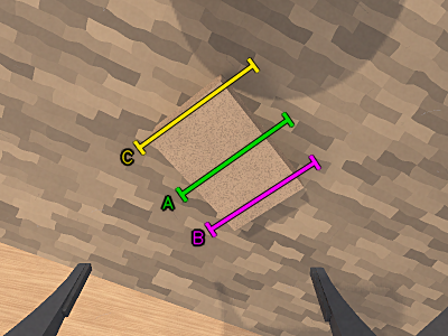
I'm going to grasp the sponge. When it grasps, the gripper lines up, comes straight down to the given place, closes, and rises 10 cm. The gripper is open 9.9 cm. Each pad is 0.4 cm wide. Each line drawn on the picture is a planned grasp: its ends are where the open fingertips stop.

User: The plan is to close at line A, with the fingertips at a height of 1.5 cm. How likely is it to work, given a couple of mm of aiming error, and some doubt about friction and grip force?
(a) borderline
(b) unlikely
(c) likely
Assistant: c
